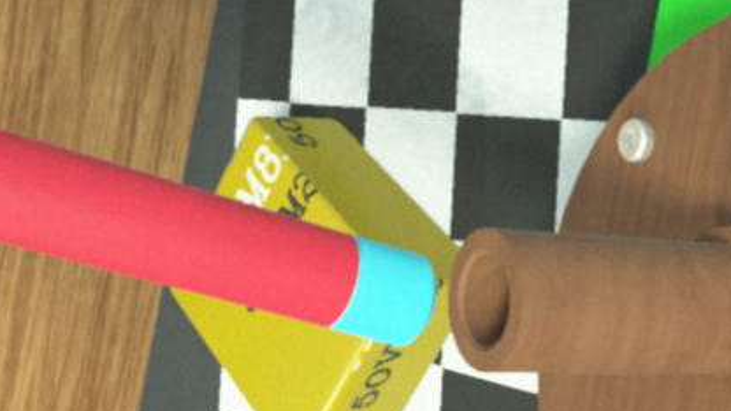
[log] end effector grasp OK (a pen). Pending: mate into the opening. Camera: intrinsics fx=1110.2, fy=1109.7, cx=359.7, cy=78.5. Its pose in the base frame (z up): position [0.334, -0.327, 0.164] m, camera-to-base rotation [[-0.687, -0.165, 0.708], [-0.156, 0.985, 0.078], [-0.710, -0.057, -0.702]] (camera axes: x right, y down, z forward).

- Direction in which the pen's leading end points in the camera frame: [0.86, 0.32, 0.39]

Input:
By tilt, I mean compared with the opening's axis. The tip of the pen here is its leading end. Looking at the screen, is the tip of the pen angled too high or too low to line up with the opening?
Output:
Too low

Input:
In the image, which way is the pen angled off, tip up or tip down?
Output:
Tip down
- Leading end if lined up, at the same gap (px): [399, 296]
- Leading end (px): [416, 302]
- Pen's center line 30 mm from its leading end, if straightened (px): [107, 292]
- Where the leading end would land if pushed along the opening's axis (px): [502, 305]
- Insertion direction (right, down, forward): [0.91, 0.11, 0.40]

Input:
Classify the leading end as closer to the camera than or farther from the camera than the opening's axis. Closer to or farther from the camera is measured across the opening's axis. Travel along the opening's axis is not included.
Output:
Closer

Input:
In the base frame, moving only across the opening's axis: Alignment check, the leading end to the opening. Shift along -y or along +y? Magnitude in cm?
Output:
+y, 0.1 cm

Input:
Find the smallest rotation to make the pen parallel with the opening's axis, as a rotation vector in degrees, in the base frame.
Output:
[-11, -1, 4]
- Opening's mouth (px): [482, 299]

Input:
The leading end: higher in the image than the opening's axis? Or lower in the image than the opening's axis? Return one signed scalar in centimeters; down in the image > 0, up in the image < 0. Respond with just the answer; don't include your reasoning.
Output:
0.1

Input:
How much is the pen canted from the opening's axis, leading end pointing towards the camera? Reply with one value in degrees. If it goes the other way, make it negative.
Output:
-2.2

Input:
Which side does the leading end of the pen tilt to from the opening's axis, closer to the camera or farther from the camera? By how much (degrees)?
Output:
Farther, 2.2 deg
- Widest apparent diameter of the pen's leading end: 72 px
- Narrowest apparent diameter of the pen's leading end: 35 px
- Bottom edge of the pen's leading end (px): [409, 338]

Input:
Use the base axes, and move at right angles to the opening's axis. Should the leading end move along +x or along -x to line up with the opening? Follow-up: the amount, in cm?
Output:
+x, 0.4 cm
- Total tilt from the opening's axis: 12.1 deg
